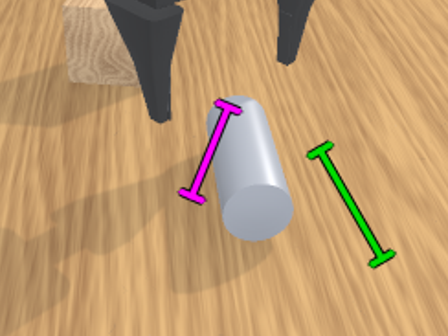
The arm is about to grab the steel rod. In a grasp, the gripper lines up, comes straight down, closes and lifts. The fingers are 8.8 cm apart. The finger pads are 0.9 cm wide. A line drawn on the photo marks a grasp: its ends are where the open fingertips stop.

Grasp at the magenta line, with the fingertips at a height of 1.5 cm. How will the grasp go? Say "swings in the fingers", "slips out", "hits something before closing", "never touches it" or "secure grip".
slips out
